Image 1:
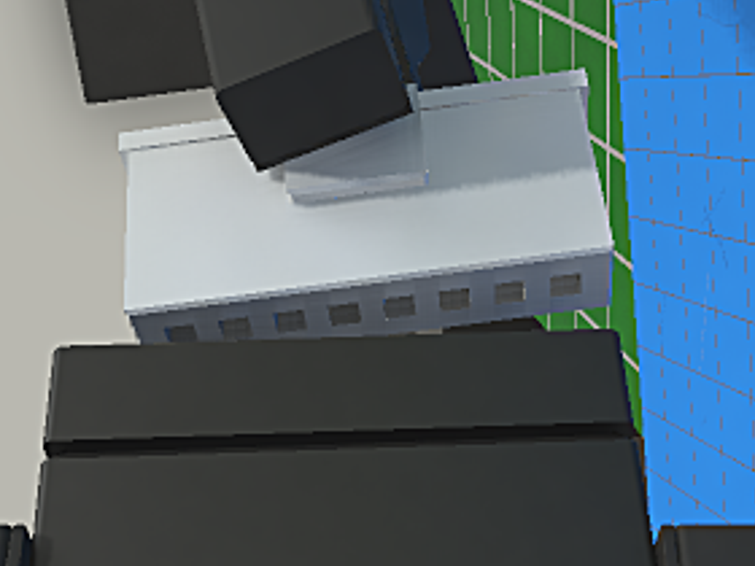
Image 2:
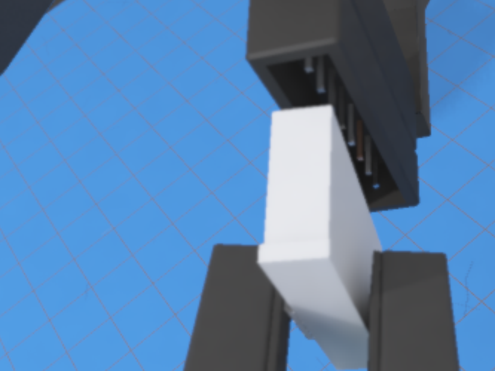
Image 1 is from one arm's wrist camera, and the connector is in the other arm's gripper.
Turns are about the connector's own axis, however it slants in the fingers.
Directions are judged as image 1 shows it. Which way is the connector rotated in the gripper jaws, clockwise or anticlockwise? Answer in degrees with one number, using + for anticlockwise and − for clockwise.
-12

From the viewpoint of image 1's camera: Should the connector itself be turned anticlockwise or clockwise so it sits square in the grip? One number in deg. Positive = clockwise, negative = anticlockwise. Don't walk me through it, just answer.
-12

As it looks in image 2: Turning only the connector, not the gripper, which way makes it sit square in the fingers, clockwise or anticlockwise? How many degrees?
Clockwise, 12°
